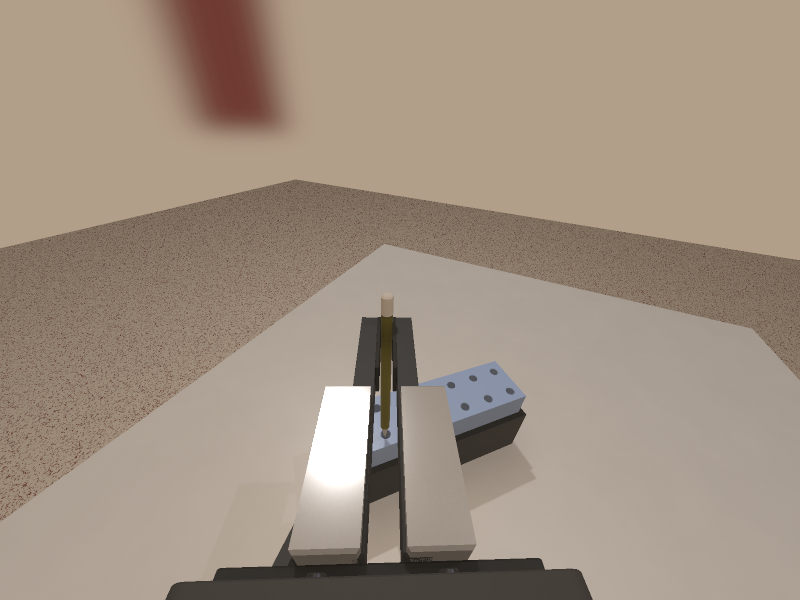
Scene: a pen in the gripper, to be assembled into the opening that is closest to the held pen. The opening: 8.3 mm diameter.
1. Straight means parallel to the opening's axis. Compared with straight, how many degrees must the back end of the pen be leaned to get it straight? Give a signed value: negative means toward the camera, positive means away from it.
-2°
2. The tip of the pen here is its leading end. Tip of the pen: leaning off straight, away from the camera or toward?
Toward
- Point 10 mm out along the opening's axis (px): (385, 427)
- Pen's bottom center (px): (384, 436)
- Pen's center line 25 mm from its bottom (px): (385, 418)
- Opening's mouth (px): (385, 434)
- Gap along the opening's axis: 2 mm
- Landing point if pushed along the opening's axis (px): (384, 437)
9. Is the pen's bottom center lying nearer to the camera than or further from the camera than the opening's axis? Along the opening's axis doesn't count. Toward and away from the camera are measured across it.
Nearer
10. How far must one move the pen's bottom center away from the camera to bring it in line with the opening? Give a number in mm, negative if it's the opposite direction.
3
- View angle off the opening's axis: 30 degrees
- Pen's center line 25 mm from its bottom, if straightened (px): (385, 419)
